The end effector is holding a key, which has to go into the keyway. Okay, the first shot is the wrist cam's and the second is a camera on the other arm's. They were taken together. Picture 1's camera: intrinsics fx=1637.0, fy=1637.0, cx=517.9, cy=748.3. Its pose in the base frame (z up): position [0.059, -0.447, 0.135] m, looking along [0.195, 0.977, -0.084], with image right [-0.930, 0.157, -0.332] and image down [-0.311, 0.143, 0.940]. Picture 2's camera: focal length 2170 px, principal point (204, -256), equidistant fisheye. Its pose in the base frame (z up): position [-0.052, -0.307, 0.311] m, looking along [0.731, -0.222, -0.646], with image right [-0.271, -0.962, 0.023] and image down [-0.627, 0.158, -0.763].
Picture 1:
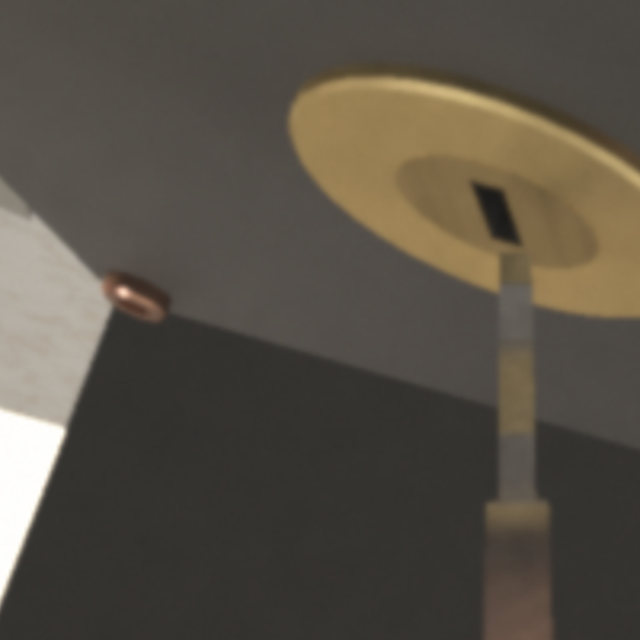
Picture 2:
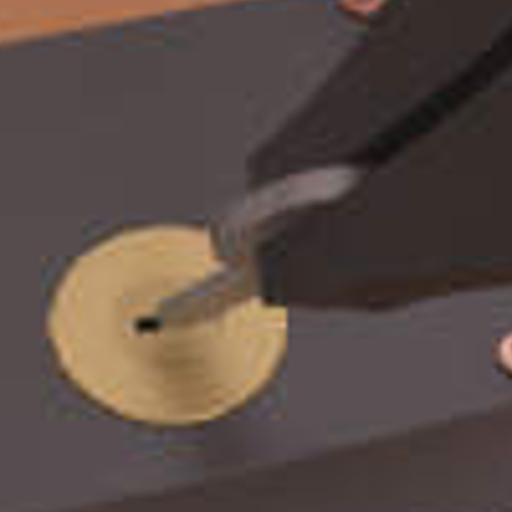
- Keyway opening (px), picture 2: (169, 320)
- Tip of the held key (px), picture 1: (515, 267)
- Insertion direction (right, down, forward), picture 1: [0.33, -0.94, 0.08]
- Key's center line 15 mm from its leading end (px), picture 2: (238, 286)
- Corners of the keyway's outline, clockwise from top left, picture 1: (468, 178), (503, 188), (524, 247), (491, 238)
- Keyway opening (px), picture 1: (497, 214)
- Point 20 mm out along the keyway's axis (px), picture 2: (171, 220)
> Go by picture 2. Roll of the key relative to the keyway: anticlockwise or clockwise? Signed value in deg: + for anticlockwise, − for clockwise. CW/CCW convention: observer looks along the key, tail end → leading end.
-5
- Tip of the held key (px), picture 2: (175, 321)
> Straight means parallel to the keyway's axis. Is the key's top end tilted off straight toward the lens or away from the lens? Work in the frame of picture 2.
Toward the lens, 17 degrees.
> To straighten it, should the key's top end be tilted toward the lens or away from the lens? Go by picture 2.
Away from the lens, 17 degrees.
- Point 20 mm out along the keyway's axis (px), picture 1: (393, 499)
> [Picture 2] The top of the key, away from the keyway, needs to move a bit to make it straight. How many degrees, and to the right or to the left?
28° to the left
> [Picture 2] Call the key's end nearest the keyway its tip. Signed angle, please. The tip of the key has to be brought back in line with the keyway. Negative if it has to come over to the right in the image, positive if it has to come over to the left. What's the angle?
-28°
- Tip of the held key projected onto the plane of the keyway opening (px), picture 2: (174, 336)
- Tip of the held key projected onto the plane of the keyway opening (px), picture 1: (531, 223)
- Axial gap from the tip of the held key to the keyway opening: 3.1 mm
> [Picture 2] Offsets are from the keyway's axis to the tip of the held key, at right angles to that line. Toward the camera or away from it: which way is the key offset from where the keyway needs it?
Toward
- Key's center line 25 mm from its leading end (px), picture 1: (517, 578)
